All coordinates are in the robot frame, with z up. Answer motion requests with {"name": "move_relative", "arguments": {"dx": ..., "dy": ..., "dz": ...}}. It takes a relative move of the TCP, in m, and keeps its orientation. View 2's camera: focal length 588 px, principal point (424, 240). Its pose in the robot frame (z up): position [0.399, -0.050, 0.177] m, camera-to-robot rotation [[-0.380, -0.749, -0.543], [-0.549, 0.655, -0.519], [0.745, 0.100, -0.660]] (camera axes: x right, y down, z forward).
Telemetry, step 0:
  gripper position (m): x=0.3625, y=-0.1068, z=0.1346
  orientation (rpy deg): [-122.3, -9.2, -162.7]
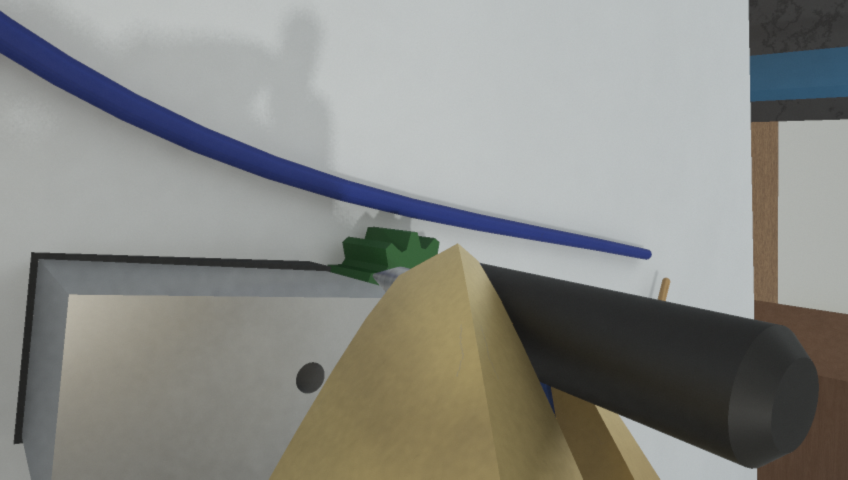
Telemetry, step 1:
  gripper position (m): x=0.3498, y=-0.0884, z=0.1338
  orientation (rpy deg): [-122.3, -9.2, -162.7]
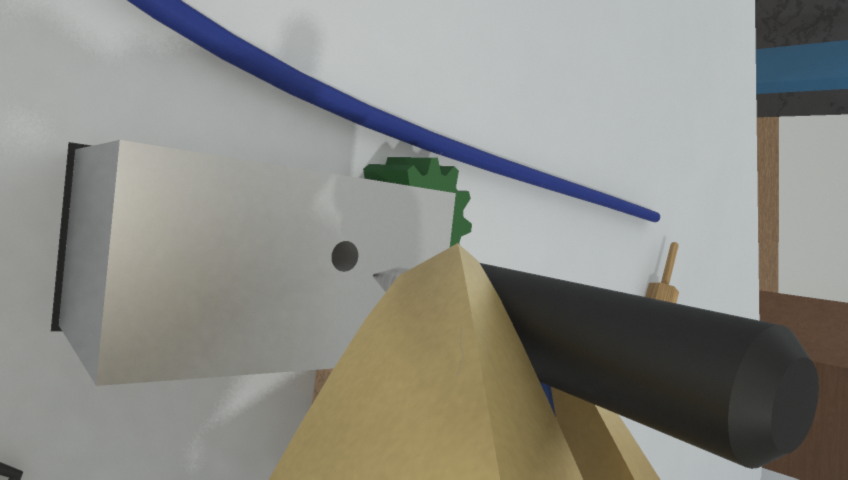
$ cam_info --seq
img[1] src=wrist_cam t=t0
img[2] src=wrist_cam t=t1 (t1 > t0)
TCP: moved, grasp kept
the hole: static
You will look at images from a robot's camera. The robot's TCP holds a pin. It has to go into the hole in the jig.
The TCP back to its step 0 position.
{"name": "move_relative", "arguments": {"dx": 0.0127, "dy": -0.0184, "dz": 0.0008}}

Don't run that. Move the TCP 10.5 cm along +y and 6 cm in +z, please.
{"name": "move_relative", "arguments": {"dx": 0.0000, "dy": 0.1050, "dz": 0.0600}}
